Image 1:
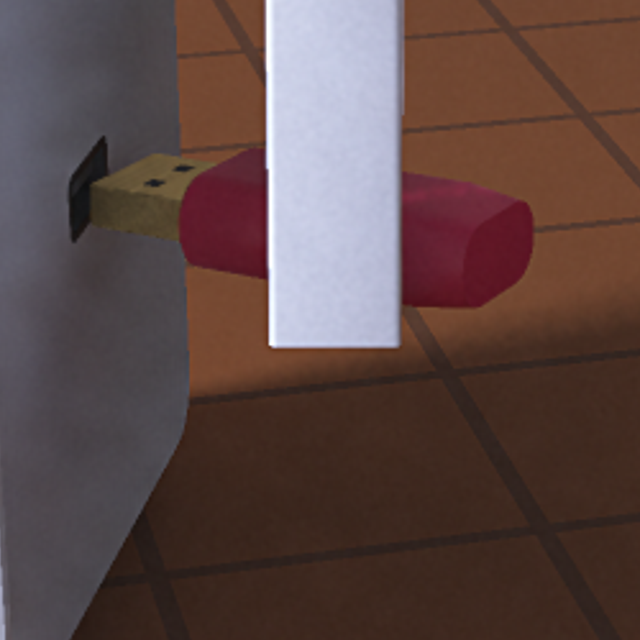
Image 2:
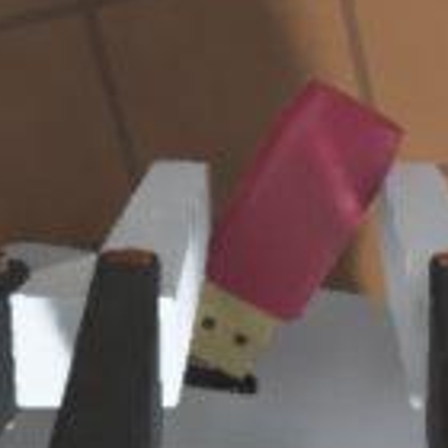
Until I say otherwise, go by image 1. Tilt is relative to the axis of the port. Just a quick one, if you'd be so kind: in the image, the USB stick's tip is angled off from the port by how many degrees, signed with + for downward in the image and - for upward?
-6°

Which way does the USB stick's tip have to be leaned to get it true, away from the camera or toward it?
Toward

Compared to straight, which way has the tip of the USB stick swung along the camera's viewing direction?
Away from the camera

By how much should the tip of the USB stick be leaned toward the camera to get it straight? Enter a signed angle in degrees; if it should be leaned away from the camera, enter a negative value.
19°

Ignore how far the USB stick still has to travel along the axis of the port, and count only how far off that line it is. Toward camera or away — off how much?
0.9 mm away from the camera.
